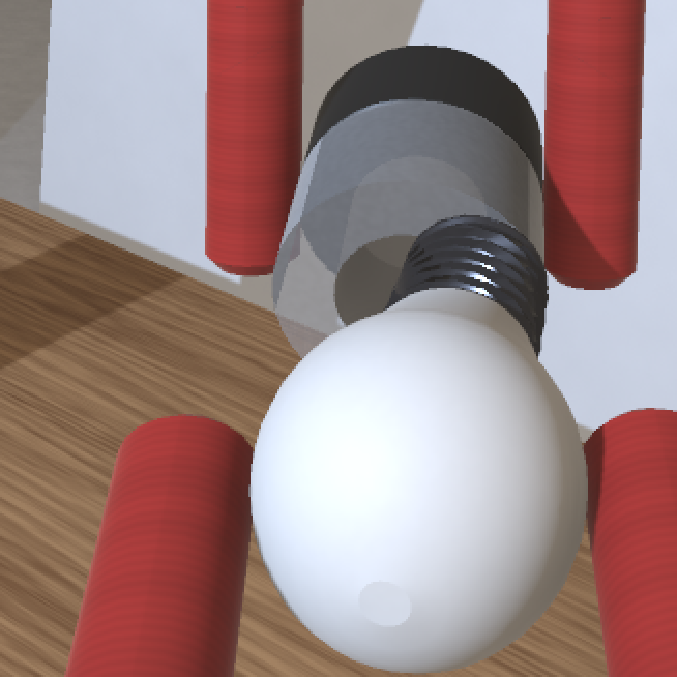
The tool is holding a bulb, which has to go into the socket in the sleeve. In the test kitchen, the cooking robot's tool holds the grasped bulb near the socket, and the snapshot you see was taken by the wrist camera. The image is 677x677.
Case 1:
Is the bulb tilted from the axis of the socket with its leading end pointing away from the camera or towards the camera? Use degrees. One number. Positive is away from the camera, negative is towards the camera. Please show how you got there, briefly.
Leading end at x=476, y=279
30 mm back along its center line: x=404, y=535
If it were straight, that would be at x=459, y=592
The difference has a component of 45.0 px towards the camera
At about 12.61 px/mm, that's 45.0 / 12.61 = 3.6 mm
Its rear end leans asin(3.6 / 30) = 7° that way, so its leading end points away from the camera
Final answer: 7

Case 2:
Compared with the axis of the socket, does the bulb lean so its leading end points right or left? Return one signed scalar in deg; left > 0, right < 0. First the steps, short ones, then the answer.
Leading end at x=476, y=279
30 mm back along its center line: x=404, y=535
If it were straight, that would be at x=459, y=592
The difference has a component of 60.8 px left
At about 16.99 px/mm, that's 60.8 / 16.99 = 3.6 mm
Its rear end leans asin(3.6 / 30) = 7° that way, so its leading end points right
Final answer: -7

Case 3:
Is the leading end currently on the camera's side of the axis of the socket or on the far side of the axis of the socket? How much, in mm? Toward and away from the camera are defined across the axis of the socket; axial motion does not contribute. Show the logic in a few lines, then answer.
Leading end at x=476, y=279, socket at x=408, y=297
Gap along the axis ≈ 3.1 mm
Pushed straight in, it lands at x=477, y=255
Its miss has a component of 48.7 px towards the camera
Scale that way ≈ 9.97 px/mm
Offset = 48.7 / 9.97 = 4.9 mm
Final answer: 4.9 mm to the camera's side

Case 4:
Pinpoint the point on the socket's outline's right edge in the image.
x=482, y=304

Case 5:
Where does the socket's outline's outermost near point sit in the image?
x=413, y=235

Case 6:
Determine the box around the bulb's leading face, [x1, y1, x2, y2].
[406, 213, 548, 343]

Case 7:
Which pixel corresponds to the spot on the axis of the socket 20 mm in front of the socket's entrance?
x=385, y=478
